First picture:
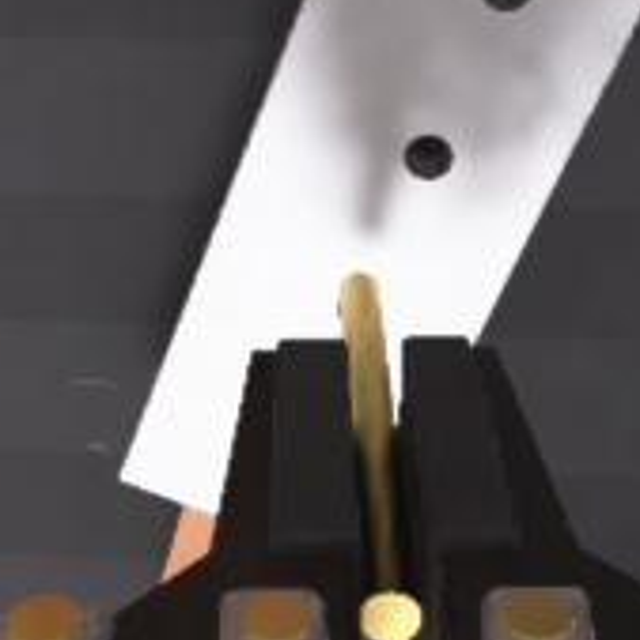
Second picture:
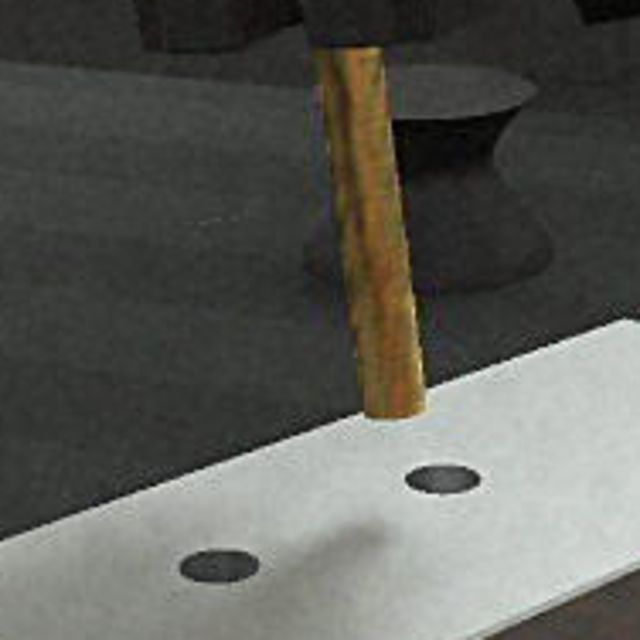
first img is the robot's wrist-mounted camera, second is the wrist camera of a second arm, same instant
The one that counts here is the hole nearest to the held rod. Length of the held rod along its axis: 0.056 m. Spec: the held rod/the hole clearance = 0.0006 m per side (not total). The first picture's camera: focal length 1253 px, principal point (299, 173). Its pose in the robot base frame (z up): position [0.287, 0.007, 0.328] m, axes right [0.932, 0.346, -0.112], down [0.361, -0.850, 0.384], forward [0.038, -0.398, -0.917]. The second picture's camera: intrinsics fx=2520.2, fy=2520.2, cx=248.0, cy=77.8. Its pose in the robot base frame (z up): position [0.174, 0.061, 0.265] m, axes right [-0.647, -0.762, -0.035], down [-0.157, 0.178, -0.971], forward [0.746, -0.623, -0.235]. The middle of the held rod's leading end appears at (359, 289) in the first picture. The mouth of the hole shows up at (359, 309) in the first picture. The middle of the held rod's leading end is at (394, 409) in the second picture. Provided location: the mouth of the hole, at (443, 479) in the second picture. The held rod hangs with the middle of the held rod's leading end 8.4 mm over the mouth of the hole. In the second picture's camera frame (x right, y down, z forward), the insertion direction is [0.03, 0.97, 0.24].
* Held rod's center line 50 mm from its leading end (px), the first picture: (385, 570)
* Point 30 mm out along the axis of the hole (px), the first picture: (340, 446)
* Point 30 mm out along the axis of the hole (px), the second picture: (436, 110)
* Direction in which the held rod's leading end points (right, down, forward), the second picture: [0.13, 0.97, 0.19]
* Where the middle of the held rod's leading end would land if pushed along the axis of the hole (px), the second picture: (397, 512)
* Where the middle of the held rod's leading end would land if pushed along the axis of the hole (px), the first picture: (363, 258)

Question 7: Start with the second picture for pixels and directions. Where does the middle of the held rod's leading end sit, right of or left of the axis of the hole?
Left

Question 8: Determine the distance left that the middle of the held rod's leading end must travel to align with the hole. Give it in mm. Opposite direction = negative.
-3.6

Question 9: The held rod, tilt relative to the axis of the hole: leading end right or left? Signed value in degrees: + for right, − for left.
6

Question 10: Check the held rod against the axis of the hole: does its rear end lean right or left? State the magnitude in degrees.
Left, 6 degrees

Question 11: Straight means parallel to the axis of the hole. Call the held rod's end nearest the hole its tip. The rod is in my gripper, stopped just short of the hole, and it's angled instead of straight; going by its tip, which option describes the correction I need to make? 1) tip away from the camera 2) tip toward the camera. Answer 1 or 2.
1

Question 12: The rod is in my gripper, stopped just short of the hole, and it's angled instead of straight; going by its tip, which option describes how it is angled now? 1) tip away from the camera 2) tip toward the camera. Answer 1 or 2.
2

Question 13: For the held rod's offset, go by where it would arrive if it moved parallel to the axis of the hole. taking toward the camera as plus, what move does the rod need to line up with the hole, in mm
-6.5 mm
